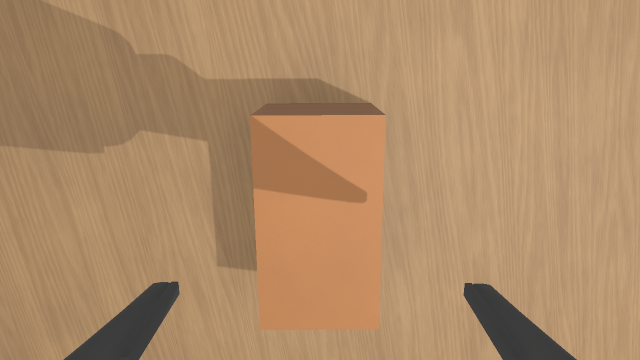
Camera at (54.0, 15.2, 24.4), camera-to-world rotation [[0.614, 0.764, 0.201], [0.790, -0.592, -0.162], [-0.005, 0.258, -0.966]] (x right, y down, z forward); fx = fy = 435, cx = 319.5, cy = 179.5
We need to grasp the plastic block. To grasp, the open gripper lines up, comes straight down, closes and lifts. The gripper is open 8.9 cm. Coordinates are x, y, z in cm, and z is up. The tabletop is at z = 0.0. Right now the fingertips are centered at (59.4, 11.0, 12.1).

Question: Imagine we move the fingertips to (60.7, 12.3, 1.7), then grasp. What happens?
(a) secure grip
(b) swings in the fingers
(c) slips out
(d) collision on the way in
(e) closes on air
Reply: d

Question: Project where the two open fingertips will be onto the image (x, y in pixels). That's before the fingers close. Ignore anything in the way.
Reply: (272, 196) and (436, 197)

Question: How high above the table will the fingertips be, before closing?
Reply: 1.7 cm

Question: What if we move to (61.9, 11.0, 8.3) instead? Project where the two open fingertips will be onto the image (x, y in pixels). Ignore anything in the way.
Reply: (251, 285) and (468, 286)

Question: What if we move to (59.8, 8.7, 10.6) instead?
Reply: (152, 310) and (402, 311)

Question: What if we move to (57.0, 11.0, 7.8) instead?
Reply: (173, 191) and (397, 192)

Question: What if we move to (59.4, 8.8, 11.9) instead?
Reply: (131, 322) and (404, 323)

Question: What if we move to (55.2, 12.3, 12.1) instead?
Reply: (115, 159) and (422, 160)

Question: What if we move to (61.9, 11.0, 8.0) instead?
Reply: (250, 280) and (464, 281)

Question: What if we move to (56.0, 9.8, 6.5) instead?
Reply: (147, 181) and (355, 182)
